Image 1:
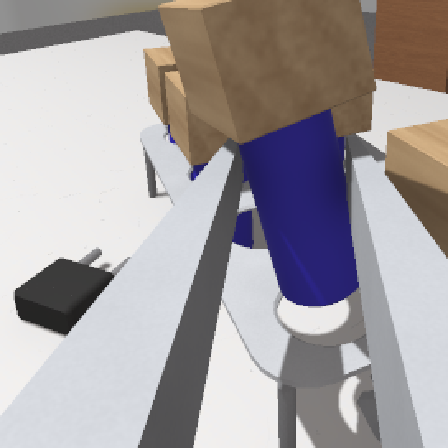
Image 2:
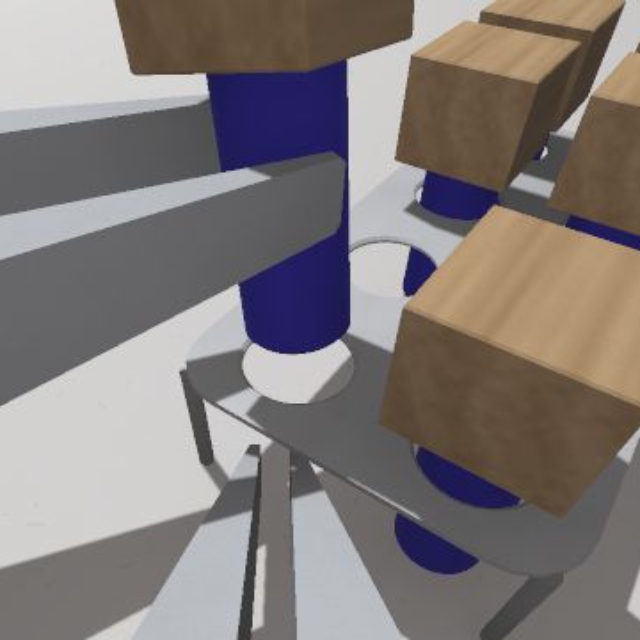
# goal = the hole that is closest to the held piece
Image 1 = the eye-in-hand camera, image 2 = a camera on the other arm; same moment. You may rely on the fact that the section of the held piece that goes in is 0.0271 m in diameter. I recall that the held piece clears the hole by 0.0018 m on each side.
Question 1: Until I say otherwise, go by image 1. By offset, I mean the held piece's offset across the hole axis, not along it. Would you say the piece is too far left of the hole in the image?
Yes
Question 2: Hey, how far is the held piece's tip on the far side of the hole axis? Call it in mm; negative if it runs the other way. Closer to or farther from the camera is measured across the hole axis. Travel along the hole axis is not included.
0.3
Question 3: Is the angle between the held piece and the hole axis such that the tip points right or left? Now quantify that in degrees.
right, 12.9 degrees
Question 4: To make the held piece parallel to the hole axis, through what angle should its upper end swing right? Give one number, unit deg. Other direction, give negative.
12.9
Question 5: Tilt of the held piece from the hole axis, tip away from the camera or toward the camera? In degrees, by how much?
toward, 0.6 degrees
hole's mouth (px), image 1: (326, 306)
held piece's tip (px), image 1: (323, 281)
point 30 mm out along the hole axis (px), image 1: (328, 223)
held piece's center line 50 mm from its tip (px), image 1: (285, 133)
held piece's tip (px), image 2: (298, 330)
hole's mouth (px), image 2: (298, 358)
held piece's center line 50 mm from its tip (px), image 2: (279, 110)
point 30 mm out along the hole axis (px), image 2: (300, 264)
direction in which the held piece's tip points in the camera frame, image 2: [0.09, 0.76, 0.64]
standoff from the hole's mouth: 9.3 mm
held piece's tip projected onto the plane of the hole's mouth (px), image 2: (297, 356)
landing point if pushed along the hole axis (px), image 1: (323, 305)
